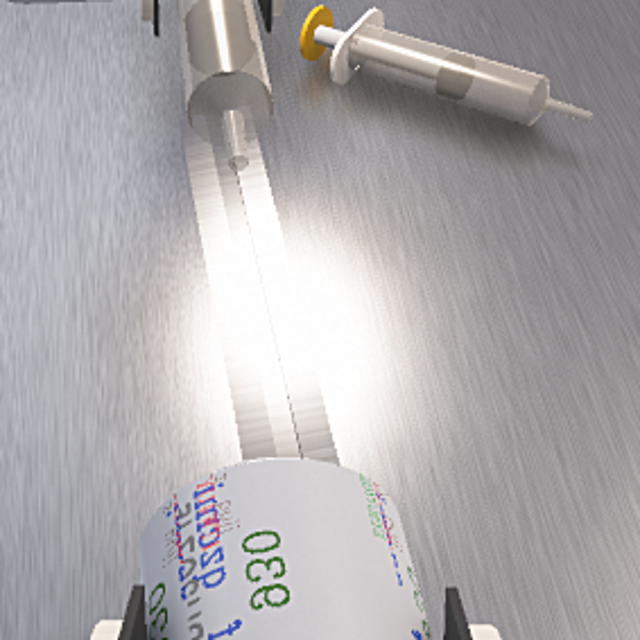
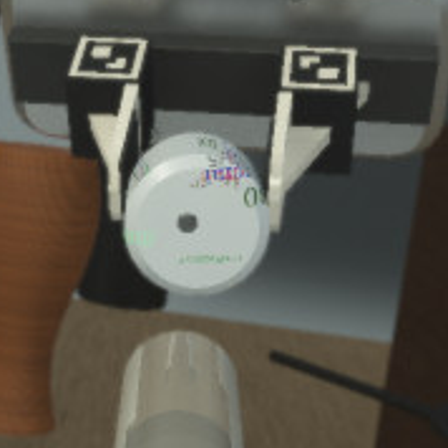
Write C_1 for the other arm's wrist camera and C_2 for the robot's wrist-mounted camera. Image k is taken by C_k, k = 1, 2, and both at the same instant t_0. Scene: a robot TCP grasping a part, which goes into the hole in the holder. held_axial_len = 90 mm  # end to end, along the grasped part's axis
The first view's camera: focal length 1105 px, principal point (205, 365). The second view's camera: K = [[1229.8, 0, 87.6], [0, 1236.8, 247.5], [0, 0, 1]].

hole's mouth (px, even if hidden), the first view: (284, 521)
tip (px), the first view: (238, 163)
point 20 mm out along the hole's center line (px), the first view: (261, 391)
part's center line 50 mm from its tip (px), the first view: (215, 14)
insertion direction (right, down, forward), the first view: [0.09, 0.68, -0.73]
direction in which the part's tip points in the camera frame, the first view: [0.06, 0.68, -0.73]
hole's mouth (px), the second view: (187, 223)
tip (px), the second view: (180, 340)
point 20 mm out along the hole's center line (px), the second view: (190, 252)
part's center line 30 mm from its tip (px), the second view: (179, 433)
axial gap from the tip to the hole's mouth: 68 mm
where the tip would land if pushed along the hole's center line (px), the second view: (174, 216)
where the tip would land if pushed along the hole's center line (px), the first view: (308, 512)
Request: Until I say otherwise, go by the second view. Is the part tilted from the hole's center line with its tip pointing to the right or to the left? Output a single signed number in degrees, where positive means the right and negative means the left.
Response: +1
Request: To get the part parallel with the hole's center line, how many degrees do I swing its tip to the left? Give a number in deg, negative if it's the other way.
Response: +1
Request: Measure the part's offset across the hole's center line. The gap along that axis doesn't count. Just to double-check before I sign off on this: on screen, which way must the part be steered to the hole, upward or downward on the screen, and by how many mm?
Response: Downward, 1 mm
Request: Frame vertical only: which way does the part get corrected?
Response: Toward the bottom
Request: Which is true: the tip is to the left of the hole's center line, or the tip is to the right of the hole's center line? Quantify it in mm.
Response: left, 2 mm
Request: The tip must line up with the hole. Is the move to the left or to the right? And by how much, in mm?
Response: right, 2 mm
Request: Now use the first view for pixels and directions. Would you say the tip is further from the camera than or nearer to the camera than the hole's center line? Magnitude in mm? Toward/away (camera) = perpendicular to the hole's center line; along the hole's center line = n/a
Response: nearer, 1 mm
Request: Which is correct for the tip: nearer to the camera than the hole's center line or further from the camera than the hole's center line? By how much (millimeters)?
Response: nearer, 1 mm
